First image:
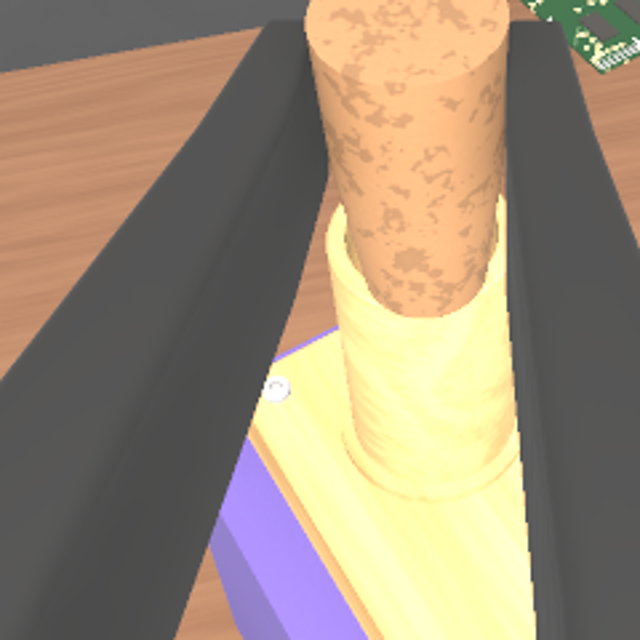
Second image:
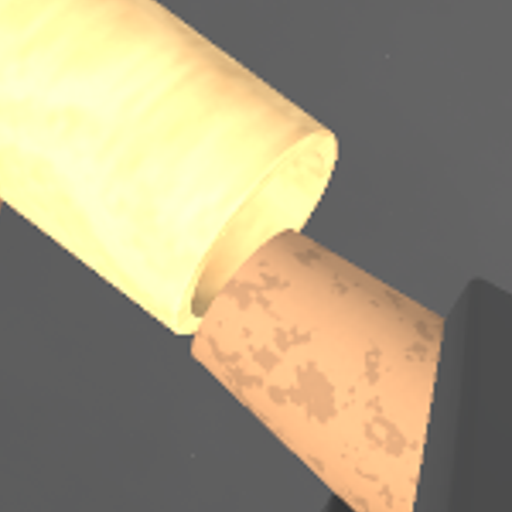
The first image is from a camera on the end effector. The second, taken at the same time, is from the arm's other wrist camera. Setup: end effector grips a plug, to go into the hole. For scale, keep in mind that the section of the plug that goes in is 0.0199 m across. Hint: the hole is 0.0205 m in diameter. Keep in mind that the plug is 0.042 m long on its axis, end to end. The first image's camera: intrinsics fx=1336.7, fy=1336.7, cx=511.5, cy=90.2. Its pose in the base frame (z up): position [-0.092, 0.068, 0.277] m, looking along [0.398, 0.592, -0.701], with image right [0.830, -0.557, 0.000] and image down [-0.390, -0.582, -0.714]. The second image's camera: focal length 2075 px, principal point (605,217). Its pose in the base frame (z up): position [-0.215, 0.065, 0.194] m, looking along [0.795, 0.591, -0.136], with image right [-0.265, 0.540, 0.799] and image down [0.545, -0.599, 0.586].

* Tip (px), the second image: (245,293)
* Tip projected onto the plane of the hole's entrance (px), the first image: (427,291)
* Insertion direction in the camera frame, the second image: [-0.80, -0.59, 0.14]
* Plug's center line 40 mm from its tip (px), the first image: (408,30)
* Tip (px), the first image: (426,268)

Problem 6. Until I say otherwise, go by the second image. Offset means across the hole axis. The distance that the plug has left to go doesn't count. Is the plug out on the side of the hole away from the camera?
No
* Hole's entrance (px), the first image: (421,233)
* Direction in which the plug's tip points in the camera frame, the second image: [-0.80, -0.59, 0.14]
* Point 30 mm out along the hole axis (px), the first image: (409,69)
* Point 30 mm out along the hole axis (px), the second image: (495,414)

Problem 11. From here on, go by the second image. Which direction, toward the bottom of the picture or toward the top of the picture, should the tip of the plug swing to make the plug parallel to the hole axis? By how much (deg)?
0.0 degrees
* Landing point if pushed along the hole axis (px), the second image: (208,265)
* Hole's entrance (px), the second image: (258,235)
